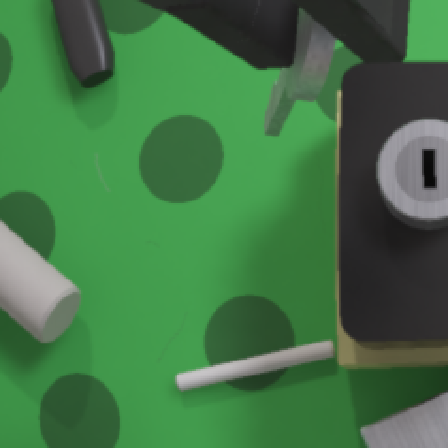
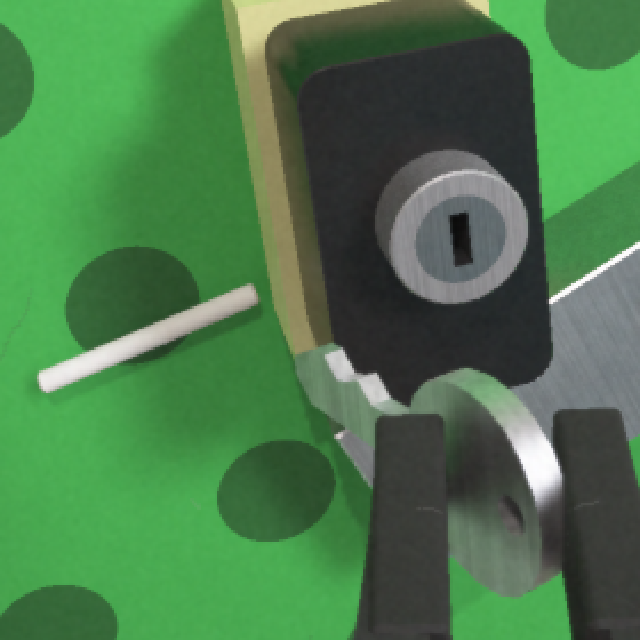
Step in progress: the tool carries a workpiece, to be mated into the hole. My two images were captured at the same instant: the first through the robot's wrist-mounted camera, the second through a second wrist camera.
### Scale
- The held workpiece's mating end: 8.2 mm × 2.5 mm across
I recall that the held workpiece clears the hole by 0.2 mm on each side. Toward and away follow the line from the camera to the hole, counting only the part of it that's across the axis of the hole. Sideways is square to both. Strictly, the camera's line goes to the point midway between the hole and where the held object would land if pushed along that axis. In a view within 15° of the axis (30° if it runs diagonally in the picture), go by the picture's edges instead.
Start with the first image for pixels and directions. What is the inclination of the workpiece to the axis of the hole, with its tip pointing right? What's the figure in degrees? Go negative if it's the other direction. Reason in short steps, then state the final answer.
Tip at (271, 120)
30 mm back along its center line: (305, 44)
If it were straight, that would be at (240, 57)
The difference has a component of 65.7 px right
At about 6.64 px/mm, that's 65.7 / 6.64 = 9.9 mm
Its rear end leans asin(9.9 / 30) = 19° that way, so its tip points left
Final answer: -19
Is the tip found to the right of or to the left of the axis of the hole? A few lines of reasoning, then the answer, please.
Tip at (271, 120), hole at (429, 168)
Gap along the axis ≈ 26.5 mm
Pushed straight in, it lands at (291, 160)
Its miss has a component of 131.3 px left
Scale that way ≈ 4.8 px/mm
Offset = 131.3 / 4.8 = 27.4 mm
Final answer: left
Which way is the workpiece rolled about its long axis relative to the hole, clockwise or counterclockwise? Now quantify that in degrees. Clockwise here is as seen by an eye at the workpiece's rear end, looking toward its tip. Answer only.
3° clockwise
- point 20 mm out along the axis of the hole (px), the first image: (429, 140)
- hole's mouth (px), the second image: (460, 239)
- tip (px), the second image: (304, 361)
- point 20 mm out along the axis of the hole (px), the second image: (507, 299)
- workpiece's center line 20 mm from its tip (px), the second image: (392, 419)
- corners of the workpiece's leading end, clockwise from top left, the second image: (294, 355), (311, 348), (314, 367), (296, 373)
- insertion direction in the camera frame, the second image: [-0.27, -0.33, 0.90]
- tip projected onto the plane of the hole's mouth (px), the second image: (267, 269)
